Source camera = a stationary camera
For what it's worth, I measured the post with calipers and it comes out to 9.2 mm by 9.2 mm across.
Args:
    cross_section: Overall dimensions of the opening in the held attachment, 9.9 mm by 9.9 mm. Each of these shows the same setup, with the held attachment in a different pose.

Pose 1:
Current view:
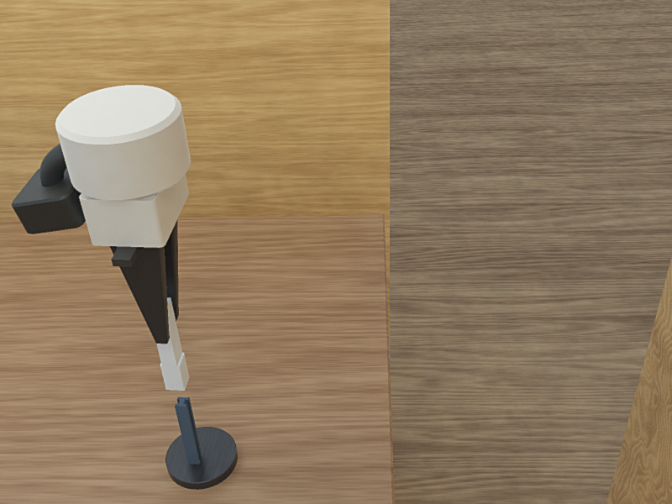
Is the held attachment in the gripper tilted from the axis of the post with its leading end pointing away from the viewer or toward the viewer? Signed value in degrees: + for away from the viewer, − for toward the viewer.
0
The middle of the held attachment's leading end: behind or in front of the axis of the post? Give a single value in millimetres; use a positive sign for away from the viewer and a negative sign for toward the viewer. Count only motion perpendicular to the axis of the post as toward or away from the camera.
0.0
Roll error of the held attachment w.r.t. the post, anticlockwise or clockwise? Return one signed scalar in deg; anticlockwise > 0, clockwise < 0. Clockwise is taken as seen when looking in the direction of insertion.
0
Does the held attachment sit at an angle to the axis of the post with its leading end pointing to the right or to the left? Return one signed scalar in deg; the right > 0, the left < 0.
0
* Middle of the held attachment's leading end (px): (177, 383)
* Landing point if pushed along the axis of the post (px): (181, 401)

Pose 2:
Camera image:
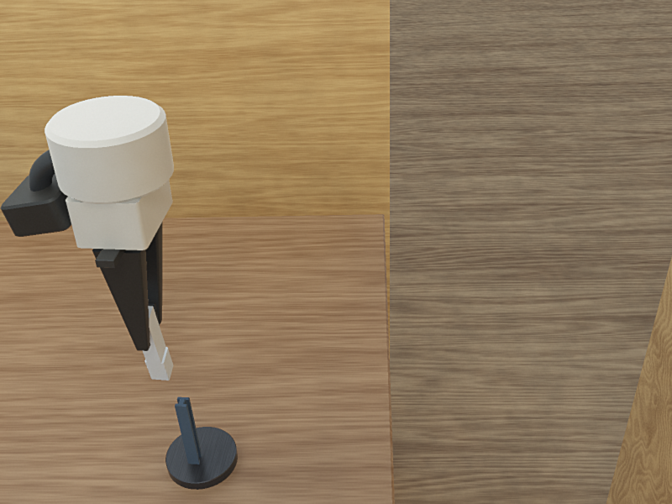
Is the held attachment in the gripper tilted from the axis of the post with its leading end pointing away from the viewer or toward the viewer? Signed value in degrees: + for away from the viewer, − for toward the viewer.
13
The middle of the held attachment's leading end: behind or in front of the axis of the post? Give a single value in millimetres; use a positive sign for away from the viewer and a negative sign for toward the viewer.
28.2
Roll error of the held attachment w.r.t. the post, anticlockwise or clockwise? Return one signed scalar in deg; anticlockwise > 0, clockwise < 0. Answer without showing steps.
0
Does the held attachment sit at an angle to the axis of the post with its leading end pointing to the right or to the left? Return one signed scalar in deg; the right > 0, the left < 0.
3
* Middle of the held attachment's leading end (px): (162, 371)
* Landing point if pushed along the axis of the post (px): (164, 378)
